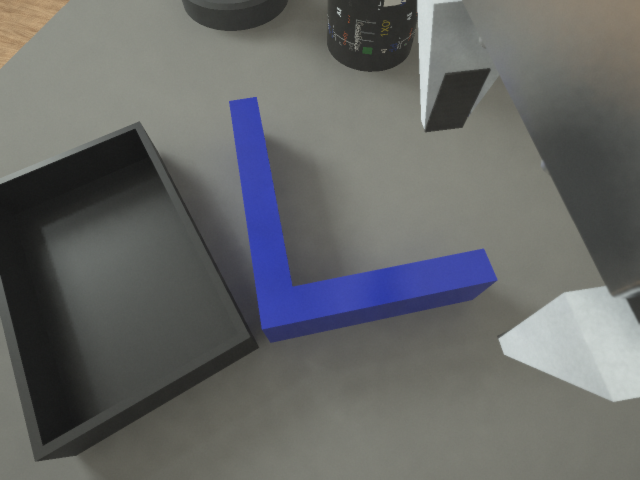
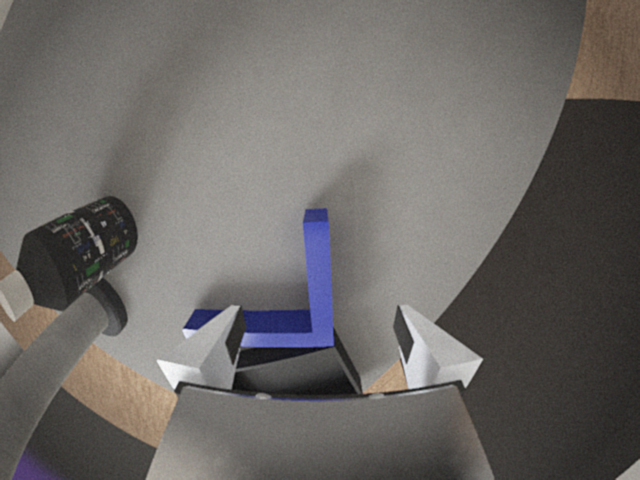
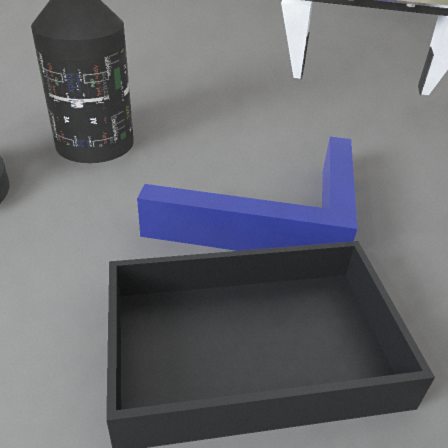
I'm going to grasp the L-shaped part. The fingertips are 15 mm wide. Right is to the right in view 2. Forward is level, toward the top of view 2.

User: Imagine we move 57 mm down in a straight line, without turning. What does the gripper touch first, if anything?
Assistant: Nothing
